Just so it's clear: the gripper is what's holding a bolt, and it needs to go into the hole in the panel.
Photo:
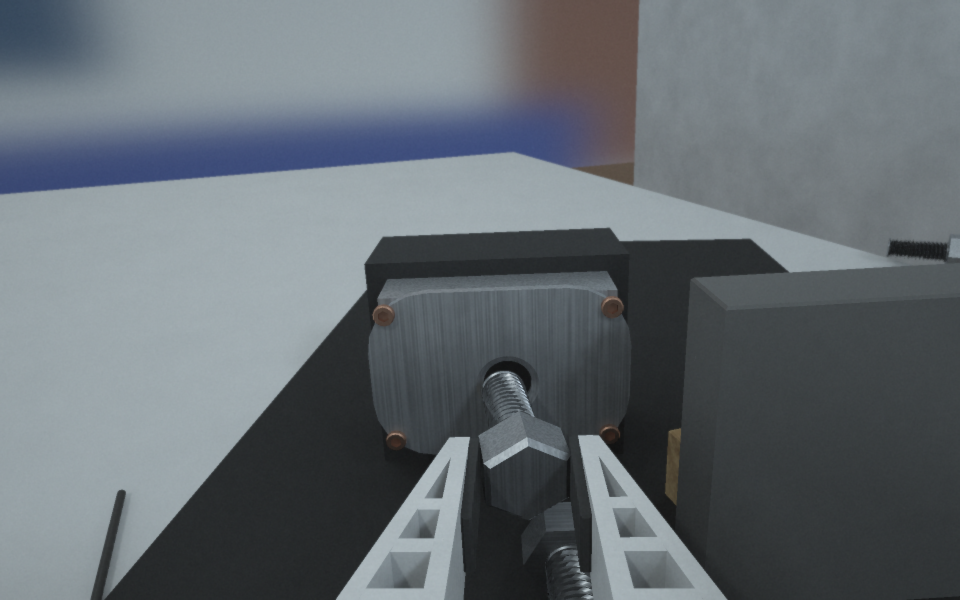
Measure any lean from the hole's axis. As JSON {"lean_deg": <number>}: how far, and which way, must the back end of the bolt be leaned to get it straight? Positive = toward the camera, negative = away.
{"lean_deg": 3}
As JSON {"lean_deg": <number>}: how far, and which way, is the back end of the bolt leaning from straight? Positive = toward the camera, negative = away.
{"lean_deg": -3}
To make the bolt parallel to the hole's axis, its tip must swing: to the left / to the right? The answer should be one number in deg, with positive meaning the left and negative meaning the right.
-7
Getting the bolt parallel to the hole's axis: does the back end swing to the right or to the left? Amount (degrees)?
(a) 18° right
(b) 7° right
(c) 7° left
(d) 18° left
c
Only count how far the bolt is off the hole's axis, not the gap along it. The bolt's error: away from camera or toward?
Toward the camera.
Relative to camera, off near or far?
Near
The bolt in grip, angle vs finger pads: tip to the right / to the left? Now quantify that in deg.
Left, 9°
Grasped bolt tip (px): [502, 389]
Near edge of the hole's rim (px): [507, 363]
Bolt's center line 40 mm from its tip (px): [528, 481]
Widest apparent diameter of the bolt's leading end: 43 px
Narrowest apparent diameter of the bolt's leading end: 37 px
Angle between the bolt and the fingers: 9°
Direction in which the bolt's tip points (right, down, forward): [-0.10, -0.36, 0.93]
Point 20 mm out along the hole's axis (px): [509, 421]
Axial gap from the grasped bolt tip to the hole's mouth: 3.7 mm
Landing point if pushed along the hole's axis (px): [502, 383]
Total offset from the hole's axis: 1.6 mm
